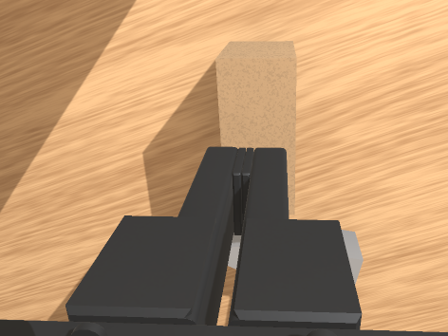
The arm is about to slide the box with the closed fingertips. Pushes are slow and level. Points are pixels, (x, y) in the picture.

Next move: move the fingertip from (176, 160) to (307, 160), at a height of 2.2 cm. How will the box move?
It slides, and turns counterclockwise by about 65° (seen from above).
